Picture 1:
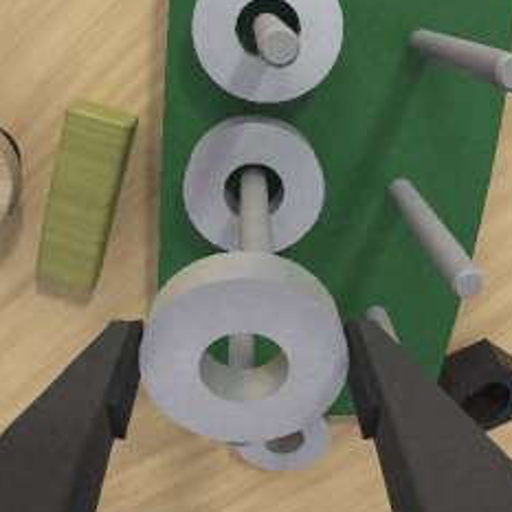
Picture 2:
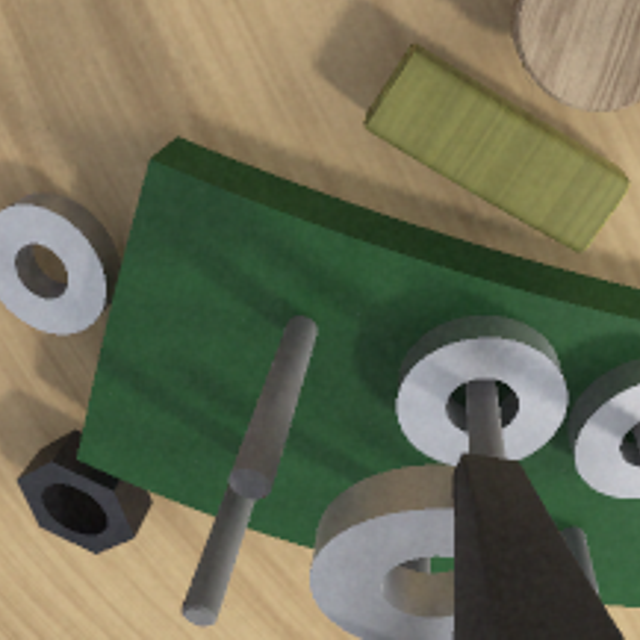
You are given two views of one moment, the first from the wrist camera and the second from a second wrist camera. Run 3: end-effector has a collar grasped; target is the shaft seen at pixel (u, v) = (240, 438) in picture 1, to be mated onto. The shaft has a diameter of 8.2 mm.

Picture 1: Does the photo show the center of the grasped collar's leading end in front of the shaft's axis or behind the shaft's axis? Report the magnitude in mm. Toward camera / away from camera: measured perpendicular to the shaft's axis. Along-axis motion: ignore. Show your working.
Picture 1: leading end at (243, 336), shaft at (240, 438)
Picture 2: leading end at (433, 543), shaft at (249, 487)
Let g be the gap along the axis, d the offset away from picture 1's camera, and s the offset to the right in picture 1
s ≈ 0.7 mm
In picture 1 it looks -22.9 mm out along the axis: 0.71 g + 0.7 d = -22.9
In picture 2 it looks 35.7 mm across the axis (right is positive): -1.0 d + 0.04 s = 35.7
Solving: g = 2.9 mm, d = -35.7 mm
Answer: In front, 35.7 mm
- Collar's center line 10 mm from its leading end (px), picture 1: (243, 363)
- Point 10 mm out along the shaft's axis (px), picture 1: (240, 465)
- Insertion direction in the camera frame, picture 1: [0.00, -0.29, 0.96]
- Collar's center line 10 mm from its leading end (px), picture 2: (434, 580)
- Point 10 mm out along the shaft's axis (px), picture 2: (237, 521)
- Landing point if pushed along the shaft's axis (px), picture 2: (433, 533)
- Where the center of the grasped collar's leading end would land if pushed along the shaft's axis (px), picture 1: (243, 329)
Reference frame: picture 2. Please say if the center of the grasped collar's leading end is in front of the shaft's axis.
No
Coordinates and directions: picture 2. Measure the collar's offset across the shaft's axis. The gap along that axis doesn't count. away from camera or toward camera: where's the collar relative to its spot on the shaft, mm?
away from camera, 5.0 mm
